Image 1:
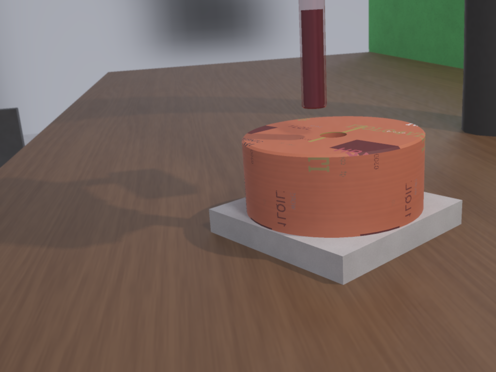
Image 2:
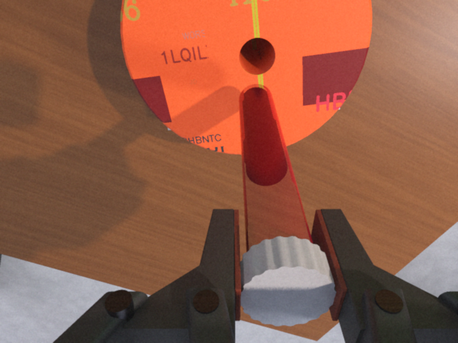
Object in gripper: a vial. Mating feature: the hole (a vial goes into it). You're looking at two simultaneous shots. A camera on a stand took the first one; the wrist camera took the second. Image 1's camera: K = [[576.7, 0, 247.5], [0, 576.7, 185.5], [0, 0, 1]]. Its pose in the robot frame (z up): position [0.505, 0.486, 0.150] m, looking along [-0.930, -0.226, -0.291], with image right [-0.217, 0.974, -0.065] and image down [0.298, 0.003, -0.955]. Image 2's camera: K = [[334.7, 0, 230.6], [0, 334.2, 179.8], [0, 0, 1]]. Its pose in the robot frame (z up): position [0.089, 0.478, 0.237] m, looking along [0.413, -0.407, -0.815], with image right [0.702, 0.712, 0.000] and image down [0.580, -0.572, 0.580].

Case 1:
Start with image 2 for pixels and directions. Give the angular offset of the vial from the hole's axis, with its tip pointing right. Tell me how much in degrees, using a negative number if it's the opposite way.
0
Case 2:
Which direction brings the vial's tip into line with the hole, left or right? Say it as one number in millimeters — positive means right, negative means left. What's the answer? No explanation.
4.5
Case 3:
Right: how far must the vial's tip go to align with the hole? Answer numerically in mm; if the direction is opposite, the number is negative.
4.5
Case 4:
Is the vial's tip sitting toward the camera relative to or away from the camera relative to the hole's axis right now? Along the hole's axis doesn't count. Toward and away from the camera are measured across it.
Away
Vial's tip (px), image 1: (314, 107)
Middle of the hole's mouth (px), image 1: (333, 134)
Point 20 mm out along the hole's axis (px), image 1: (332, 104)
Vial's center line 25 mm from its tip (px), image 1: (313, 67)
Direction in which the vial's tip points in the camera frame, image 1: [0.06, 0.96, 0.29]
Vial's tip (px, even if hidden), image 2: (255, 99)
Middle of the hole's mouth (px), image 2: (257, 56)
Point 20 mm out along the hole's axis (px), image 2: (260, 69)
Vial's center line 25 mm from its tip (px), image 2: (259, 122)
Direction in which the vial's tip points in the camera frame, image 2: [0.00, -0.57, 0.82]
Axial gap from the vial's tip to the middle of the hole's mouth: 20.1 mm
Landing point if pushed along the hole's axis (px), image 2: (253, 84)
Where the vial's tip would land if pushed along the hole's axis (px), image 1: (315, 138)
